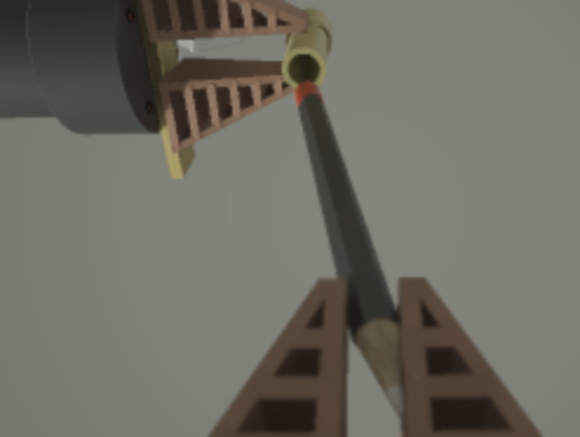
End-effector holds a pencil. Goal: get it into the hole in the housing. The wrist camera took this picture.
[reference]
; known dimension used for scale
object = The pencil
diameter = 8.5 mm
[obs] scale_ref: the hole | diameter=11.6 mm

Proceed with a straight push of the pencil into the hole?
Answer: No. Swing the pencil's rear end 7.7° to the left and 2.4° further from the camera, pivoting on its leading end. Shift the pencil 2 mm to the left and 3 mm nearer to the camera. Then push it straight in.
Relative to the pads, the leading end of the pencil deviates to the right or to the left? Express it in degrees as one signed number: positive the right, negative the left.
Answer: -10.4
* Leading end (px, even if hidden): [307, 92]
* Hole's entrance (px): [304, 69]
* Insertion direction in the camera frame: [-0.04, -0.51, 0.86]
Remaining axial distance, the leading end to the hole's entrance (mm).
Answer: Can't tell exactly at this size: roughly 0 to 17 mm. A closer look would settle it.
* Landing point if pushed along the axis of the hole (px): [309, 80]
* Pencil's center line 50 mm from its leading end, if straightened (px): [298, 156]
